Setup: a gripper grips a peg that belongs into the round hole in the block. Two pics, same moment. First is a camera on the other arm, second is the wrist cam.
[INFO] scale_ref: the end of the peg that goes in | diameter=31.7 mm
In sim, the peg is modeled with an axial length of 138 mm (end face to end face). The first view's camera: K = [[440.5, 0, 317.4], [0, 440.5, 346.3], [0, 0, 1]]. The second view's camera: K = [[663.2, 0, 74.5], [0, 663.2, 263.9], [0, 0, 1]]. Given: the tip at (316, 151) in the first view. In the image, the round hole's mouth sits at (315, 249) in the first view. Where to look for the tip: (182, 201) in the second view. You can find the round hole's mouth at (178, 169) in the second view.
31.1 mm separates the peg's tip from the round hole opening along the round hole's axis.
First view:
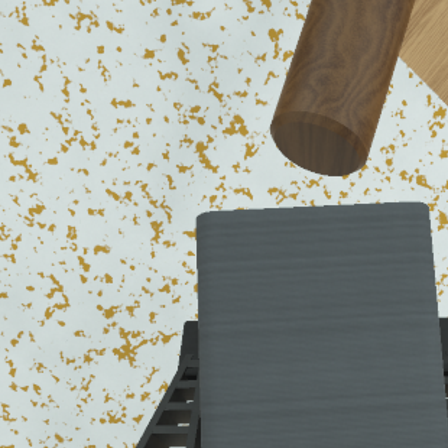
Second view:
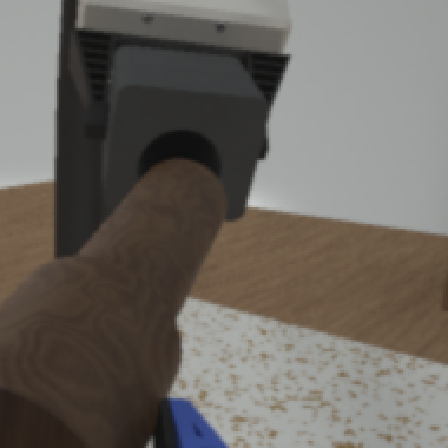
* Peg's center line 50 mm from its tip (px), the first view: (360, 10)
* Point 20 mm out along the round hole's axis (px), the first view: (312, 187)
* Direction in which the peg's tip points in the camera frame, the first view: [-0.29, 0.95, -0.10]
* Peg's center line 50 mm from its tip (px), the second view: (141, 264)
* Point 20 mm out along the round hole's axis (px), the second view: (184, 191)
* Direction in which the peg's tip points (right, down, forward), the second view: [0.37, -0.44, 0.82]
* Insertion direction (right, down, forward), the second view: [0.04, -0.51, 0.86]
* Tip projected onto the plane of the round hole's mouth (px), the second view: (174, 166)
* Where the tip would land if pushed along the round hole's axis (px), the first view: (322, 248)

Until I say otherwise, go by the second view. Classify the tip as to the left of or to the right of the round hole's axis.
Left

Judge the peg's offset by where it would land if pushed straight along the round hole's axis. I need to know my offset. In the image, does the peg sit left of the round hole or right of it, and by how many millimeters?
Left of it, 1 mm
